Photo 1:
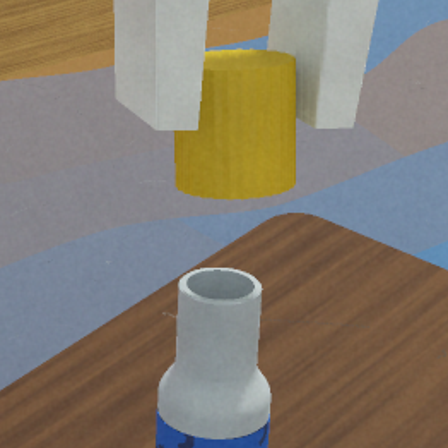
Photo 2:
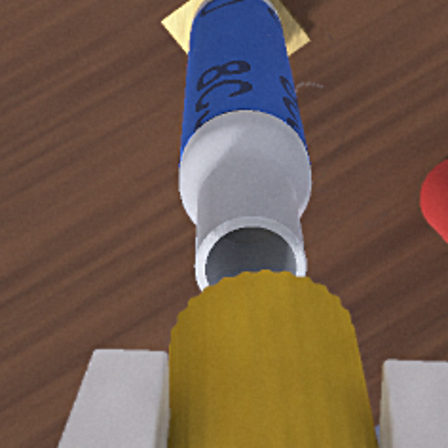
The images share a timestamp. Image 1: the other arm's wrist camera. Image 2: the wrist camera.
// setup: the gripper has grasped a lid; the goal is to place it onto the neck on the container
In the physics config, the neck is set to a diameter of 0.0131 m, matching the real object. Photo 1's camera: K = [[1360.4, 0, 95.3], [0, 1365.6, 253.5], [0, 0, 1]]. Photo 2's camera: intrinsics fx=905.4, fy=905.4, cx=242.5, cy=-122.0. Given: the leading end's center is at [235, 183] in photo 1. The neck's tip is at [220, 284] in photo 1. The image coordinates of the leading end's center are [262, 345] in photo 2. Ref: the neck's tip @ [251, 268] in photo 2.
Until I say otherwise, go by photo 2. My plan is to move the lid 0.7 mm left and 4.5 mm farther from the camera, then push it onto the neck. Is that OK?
No. Tilt the lid's rear end 8° closer to the camera, pivoting on its leading end. Then make that move, and guide it straight on.
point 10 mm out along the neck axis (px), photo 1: [223, 226]
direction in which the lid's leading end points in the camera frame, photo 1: [0.04, 0.95, 0.30]
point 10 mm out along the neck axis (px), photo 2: [254, 325]
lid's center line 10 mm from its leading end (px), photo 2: [270, 439]
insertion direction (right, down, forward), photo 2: [-0.03, -0.19, 0.98]
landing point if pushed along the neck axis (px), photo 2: [254, 232]
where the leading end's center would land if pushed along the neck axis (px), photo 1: [228, 297]
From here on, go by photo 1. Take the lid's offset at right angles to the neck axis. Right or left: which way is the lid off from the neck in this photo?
It's off to the right.
